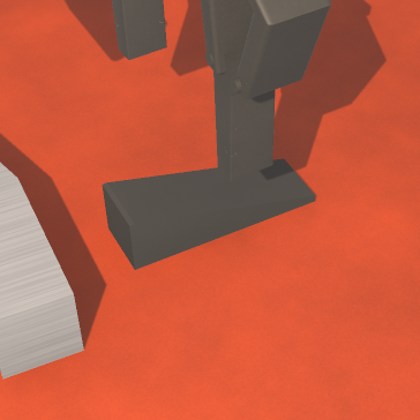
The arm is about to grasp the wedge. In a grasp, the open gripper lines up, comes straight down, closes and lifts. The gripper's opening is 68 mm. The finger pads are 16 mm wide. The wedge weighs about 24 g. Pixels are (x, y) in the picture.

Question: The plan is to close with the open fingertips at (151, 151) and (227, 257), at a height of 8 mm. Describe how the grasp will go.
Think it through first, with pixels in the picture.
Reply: Way in: clear.
The fingers overlap it by 10 mm from their tips.
Width at the pads: 25 mm
Once gripped, the pads press on it head-on.
Weight: about 24 g
Center of mass: (188, 208), 1 mm horizontally from the middle of where it's gripped
The pads can hold that.
Answer: It's held firmly, and lifts cleanly.
